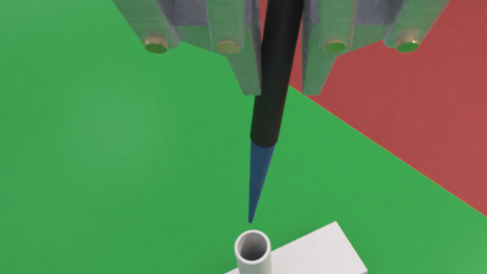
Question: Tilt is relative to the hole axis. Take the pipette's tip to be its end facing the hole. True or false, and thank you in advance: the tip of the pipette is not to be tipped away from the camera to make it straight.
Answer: False
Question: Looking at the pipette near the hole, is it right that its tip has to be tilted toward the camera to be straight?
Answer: No
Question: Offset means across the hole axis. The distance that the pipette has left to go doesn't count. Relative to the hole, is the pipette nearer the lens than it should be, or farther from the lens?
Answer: Farther
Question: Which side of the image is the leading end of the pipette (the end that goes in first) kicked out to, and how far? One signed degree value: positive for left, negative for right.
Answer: 10.2°
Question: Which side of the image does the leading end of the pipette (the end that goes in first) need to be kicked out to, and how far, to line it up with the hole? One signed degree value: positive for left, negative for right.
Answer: -10.2°
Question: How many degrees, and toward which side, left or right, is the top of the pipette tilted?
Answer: 10.2 degrees, right
